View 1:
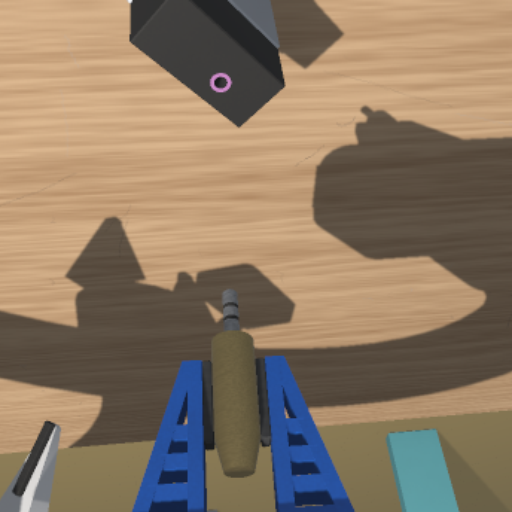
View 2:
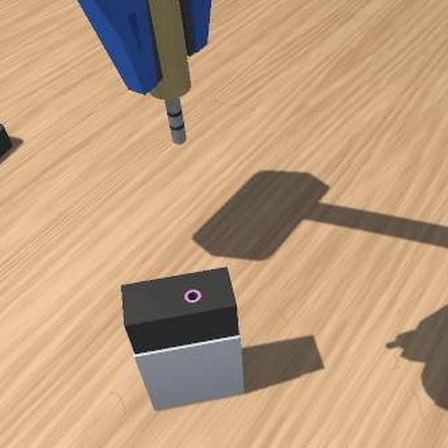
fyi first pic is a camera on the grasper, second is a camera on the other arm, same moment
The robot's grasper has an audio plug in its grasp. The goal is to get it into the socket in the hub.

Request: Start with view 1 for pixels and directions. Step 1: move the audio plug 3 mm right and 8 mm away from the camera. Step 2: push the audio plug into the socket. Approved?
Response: Not yet. That move goes the wrong way. Tilt the audio plug's tail end 2° right, pivoting on its tip. Shift the audio plug 3 mm right and 8 mm toward the camera. Then push it straight in.
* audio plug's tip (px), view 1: x=229, y=292
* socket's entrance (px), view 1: x=220, y=82
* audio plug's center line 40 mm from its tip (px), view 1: x=238, y=450
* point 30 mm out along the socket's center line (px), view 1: x=229, y=155
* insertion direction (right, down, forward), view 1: [-0.11, -0.85, 0.52]
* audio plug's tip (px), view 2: x=179, y=141
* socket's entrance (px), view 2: x=192, y=296
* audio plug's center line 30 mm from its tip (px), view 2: x=156, y=10
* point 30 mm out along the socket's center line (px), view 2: x=182, y=235
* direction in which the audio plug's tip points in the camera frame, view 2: [0.07, 0.57, 0.82]
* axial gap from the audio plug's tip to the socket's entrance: 68 mm
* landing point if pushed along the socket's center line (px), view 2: x=205, y=311
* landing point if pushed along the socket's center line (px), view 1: x=211, y=107
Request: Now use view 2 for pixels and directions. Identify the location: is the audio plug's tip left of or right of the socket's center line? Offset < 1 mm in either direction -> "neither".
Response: right
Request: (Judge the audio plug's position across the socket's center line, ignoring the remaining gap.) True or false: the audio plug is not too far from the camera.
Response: True
